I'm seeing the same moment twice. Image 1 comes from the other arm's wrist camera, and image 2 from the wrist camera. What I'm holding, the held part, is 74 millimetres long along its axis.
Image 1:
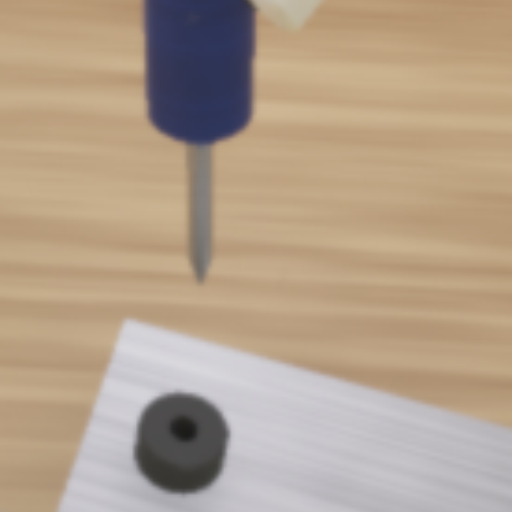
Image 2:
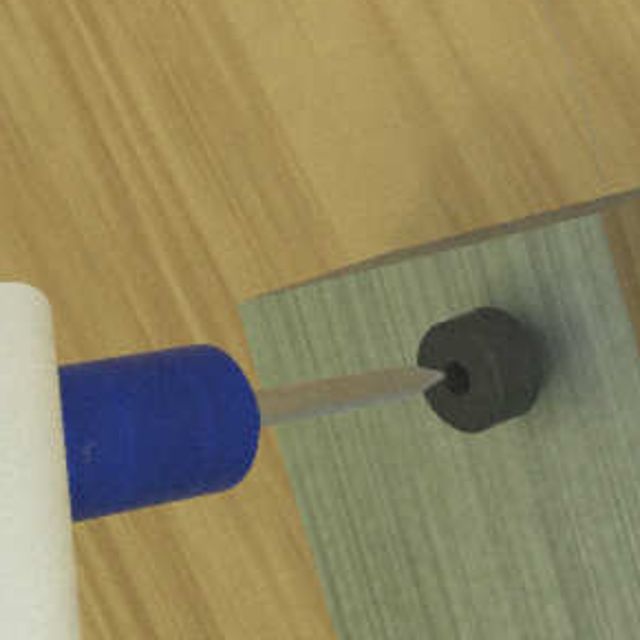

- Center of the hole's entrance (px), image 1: [183, 428]
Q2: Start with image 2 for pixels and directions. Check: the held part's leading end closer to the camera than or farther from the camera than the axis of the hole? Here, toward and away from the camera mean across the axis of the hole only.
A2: Closer
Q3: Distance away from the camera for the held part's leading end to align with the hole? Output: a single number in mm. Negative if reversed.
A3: +12.0
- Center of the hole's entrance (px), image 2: [455, 378]
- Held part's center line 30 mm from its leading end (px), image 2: [171, 424]
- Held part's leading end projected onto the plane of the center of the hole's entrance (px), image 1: [189, 345]
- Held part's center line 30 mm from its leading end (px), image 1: [199, 82]
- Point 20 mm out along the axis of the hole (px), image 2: [292, 442]
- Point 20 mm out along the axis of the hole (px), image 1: [204, 325]
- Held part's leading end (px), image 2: [442, 375]
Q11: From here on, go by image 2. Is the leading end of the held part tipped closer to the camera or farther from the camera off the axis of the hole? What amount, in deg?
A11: Farther, 6°
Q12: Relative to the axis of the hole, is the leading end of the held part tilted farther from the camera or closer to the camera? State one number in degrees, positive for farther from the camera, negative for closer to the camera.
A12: +6
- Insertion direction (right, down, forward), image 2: [0.83, -0.30, 0.48]
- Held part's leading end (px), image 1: [200, 284]
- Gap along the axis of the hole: 11.8 mm
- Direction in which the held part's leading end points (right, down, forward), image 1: [0.06, 0.79, 0.61]
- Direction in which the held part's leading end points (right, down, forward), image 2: [0.81, -0.15, 0.56]
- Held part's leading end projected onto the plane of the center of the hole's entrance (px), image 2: [540, 337]
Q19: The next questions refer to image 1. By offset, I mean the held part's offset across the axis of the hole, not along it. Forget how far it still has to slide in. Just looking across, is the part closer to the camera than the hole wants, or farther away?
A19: farther away
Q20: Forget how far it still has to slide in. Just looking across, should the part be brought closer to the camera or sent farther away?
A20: closer
